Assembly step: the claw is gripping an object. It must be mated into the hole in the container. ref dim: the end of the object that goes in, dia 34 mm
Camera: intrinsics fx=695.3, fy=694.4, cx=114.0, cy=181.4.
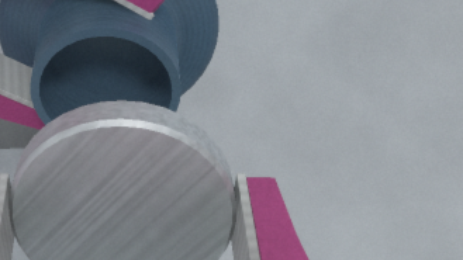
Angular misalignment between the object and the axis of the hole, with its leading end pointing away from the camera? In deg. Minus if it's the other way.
+8.4
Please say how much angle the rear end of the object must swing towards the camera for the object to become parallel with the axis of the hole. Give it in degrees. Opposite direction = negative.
-8.4
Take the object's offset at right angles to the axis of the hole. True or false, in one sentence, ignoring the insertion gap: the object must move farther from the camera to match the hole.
True, it must move farther from the camera.
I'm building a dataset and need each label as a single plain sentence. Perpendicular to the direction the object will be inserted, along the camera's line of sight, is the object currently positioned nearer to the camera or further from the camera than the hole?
It is positioned nearer to the camera.
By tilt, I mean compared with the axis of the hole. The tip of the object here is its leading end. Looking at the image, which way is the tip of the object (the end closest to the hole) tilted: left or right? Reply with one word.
right
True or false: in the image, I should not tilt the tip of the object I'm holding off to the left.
False
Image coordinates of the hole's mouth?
(105, 93)
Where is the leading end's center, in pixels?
(125, 156)
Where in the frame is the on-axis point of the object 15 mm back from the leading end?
(123, 193)
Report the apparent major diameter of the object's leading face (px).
117
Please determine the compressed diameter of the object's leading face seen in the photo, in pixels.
97
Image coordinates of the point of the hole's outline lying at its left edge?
(39, 92)
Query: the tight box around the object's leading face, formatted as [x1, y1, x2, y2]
[67, 104, 183, 202]
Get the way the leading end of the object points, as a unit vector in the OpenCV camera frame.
[0.04, -0.58, 0.81]
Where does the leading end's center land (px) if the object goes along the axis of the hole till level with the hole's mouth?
(125, 91)
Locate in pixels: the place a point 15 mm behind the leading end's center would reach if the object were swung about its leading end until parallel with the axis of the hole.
(124, 201)
